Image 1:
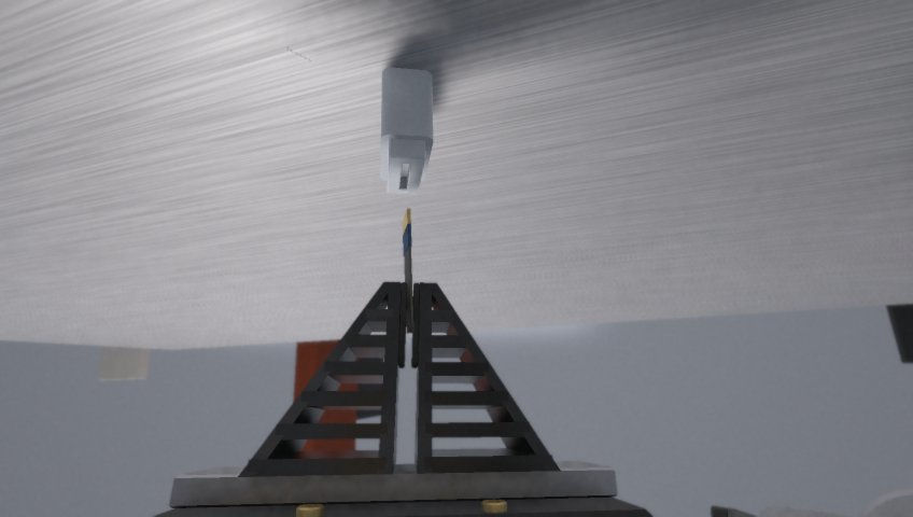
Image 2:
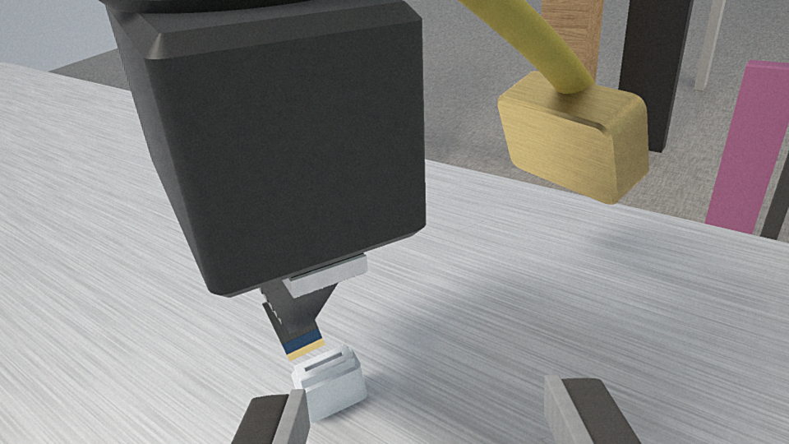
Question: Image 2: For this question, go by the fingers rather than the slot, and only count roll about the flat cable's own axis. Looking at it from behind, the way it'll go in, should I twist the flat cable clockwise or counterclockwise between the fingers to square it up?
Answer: counterclockwise
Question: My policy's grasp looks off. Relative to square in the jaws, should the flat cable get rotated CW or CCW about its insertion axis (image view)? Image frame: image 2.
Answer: CCW
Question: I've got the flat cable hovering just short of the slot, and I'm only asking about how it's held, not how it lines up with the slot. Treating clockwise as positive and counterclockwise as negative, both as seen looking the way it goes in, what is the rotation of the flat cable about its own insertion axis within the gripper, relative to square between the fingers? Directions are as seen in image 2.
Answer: 6°
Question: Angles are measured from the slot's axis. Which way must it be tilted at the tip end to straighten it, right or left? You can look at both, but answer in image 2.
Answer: left
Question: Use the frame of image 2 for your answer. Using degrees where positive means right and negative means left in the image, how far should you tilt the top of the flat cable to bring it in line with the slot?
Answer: 5°
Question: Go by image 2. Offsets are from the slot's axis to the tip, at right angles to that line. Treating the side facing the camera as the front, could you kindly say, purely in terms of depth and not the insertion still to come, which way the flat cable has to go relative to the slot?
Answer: Toward the back
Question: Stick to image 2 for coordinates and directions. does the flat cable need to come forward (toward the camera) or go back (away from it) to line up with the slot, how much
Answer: back, 1 mm
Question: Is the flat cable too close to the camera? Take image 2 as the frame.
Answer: Yes.
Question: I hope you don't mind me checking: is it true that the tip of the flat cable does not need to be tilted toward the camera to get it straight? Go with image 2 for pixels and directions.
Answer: No
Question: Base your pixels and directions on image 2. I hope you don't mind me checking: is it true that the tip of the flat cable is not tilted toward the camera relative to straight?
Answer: Yes
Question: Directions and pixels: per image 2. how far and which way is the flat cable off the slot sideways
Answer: 5 mm left
